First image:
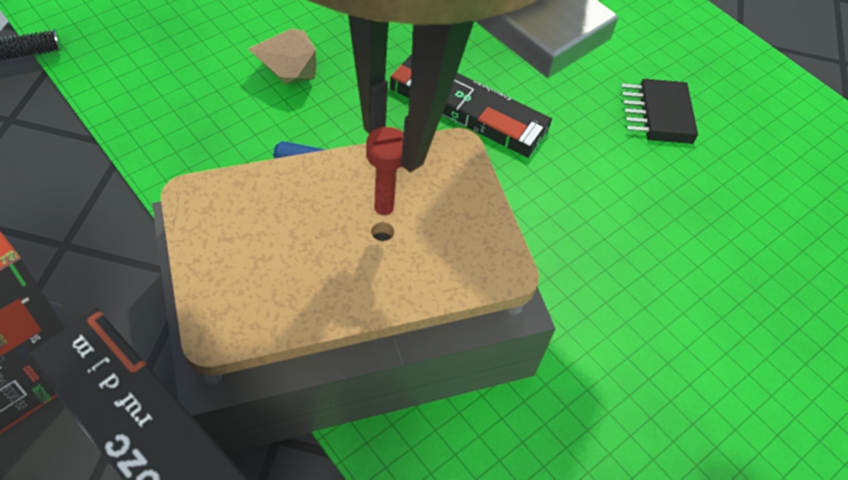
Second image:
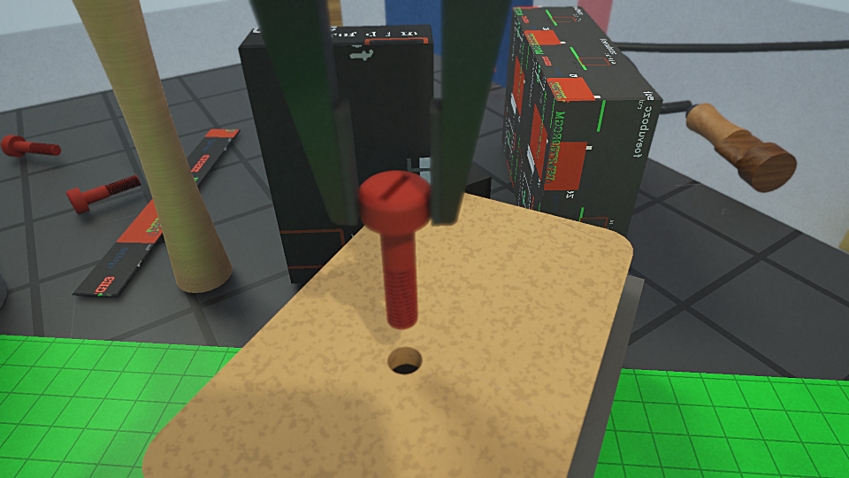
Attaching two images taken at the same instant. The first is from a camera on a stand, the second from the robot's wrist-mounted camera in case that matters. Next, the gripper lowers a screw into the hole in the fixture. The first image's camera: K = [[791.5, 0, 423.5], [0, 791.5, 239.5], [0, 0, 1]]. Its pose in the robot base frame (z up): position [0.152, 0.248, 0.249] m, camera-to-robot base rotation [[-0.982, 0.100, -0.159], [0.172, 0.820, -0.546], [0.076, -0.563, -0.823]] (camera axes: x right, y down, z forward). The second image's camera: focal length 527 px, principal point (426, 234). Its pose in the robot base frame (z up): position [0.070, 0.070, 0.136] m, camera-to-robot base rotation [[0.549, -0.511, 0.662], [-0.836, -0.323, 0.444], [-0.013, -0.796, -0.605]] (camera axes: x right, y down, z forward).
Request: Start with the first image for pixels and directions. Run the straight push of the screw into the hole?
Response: Yes. It's lined up and straight, so guide it straight in.
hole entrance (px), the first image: (382, 231)
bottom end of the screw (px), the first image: (384, 208)
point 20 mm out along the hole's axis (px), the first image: (385, 191)
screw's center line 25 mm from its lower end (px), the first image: (387, 151)
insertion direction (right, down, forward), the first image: [-0.08, 0.56, 0.82]
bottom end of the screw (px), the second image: (402, 318)
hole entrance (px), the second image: (404, 360)
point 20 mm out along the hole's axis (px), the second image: (400, 287)
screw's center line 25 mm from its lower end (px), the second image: (396, 209)
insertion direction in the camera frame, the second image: [0.01, 0.80, 0.60]
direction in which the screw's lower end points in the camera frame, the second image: [0.01, 0.80, 0.60]
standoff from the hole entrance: 12.0 mm
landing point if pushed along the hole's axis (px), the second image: (404, 360)
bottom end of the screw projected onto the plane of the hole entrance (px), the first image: (382, 231)
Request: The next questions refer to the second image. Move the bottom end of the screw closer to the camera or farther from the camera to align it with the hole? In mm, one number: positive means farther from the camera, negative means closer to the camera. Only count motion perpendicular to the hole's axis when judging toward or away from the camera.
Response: 0.0
